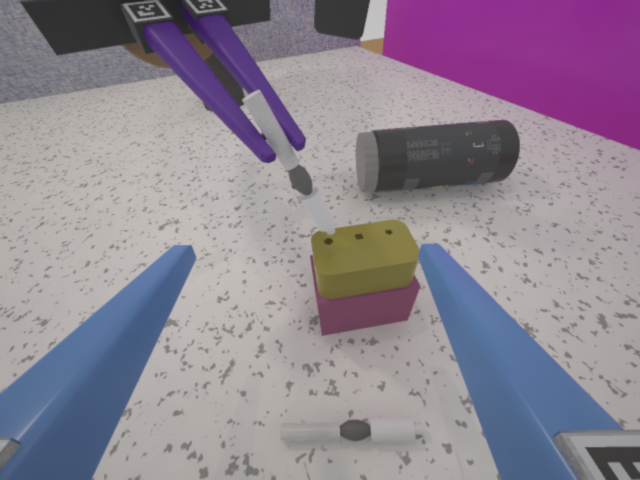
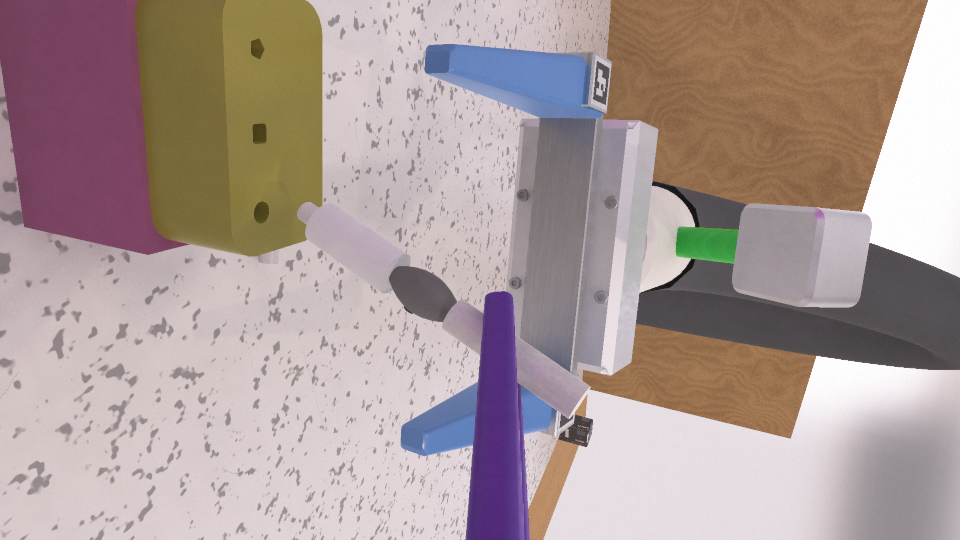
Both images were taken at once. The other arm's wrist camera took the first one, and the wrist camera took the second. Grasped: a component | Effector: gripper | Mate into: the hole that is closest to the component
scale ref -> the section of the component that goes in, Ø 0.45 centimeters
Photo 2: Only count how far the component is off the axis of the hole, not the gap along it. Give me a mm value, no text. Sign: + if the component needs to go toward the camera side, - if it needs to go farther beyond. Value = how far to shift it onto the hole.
2.0
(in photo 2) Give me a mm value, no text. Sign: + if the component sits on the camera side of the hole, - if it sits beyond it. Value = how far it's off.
-2.0
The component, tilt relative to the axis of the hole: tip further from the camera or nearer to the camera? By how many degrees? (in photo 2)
0°
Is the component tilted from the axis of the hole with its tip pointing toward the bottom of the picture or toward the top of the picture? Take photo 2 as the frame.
up
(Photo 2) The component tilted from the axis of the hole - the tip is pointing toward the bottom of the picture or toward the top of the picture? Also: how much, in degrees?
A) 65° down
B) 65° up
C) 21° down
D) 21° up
D
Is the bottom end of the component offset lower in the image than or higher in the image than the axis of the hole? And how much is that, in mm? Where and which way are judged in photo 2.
2.1 mm higher
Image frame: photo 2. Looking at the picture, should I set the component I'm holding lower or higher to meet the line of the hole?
lower
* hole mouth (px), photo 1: (328, 241)
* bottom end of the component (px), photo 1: (331, 231)
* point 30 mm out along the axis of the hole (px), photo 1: (325, 198)
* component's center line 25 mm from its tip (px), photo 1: (310, 195)
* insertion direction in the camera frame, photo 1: [0.05, 0.70, 0.71]
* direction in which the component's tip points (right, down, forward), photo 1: [0.41, 0.67, 0.62]
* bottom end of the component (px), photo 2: (304, 210)
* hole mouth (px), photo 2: (261, 212)
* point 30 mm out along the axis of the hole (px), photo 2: (378, 233)
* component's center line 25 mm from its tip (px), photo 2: (389, 269)
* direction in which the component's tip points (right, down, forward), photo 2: [-0.79, -0.53, 0.31]
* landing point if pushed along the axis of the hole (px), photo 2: (269, 204)
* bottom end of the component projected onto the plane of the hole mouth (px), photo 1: (331, 244)
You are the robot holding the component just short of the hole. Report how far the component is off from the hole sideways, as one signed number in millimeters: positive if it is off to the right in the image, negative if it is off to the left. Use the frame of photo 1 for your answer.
+1.8 mm
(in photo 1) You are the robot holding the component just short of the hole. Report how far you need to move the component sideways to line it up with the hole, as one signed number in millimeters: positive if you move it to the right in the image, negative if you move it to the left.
-1.8 mm
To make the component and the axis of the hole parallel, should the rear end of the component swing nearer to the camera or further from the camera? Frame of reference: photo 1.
nearer
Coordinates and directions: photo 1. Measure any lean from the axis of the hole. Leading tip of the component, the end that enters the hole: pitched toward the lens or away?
Toward the lens
